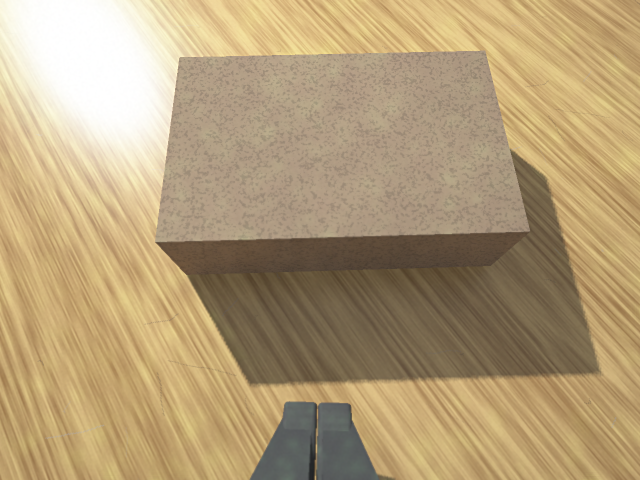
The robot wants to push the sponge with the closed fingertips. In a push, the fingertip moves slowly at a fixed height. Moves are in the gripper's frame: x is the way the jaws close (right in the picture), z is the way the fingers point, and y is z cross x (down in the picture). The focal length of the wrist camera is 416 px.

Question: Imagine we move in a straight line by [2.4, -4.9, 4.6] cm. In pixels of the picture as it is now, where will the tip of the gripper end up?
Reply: [401, 183]

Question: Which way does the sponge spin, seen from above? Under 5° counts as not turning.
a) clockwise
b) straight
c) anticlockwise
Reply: c

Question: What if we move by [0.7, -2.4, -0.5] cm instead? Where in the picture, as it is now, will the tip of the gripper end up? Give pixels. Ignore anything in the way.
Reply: [353, 348]
